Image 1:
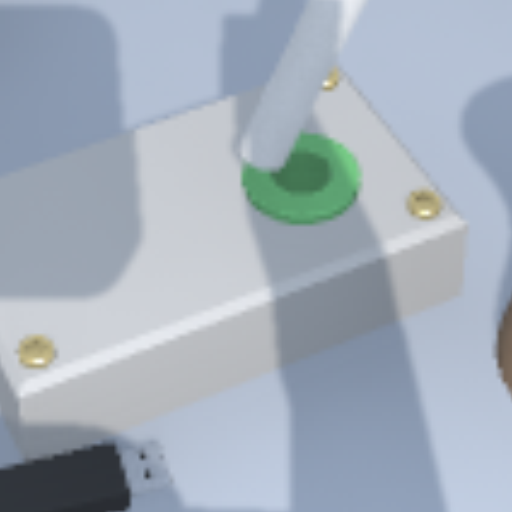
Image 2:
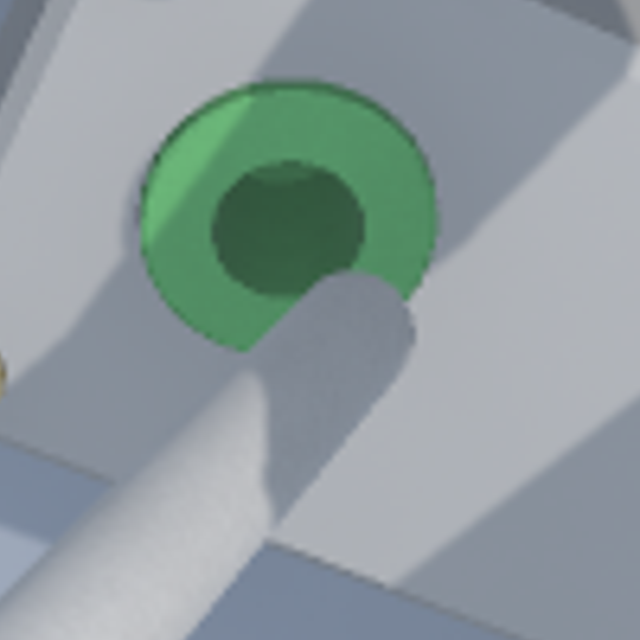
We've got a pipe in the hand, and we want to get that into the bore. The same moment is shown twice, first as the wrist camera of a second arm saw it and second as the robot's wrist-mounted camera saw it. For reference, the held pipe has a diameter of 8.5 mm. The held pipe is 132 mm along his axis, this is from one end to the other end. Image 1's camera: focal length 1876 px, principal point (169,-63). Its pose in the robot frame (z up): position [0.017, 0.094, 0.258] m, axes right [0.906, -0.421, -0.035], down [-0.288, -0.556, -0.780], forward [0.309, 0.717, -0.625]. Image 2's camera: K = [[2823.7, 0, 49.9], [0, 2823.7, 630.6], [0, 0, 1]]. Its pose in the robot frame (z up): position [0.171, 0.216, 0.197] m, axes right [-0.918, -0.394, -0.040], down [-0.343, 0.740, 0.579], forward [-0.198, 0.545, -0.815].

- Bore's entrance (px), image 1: (301,172)
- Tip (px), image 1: (261,153)
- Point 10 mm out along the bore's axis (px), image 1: (302,131)
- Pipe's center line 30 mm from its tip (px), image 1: (326,23)
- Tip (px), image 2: (354,332)
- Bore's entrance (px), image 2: (288,230)
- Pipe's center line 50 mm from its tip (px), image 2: (133,576)
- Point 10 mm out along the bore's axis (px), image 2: (292,301)
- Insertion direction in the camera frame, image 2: [0.04, -0.58, 0.81]
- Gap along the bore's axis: 5.0 mm
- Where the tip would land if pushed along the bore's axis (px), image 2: (350,297)
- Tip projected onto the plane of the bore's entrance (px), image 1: (261,173)
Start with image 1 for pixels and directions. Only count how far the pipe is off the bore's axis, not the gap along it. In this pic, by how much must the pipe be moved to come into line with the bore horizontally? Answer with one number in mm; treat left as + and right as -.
-6.8 mm
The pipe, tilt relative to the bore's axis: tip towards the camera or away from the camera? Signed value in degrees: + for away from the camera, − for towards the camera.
-5.3
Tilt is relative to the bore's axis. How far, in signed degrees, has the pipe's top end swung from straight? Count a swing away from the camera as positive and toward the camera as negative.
+5.3°
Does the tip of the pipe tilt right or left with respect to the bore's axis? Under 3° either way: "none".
Left
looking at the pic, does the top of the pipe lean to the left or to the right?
right
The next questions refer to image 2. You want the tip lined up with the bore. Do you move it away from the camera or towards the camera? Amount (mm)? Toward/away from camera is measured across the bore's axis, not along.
Towards, 5.6 mm
